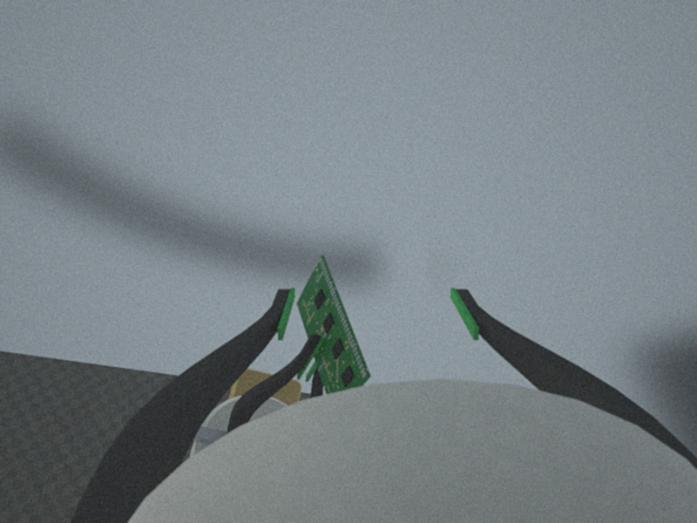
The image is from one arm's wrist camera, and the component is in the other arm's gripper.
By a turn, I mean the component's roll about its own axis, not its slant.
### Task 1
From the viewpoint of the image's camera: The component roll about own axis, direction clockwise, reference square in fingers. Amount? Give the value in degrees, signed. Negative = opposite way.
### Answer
-23.1
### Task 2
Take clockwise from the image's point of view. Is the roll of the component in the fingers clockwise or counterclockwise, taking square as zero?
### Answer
Counterclockwise
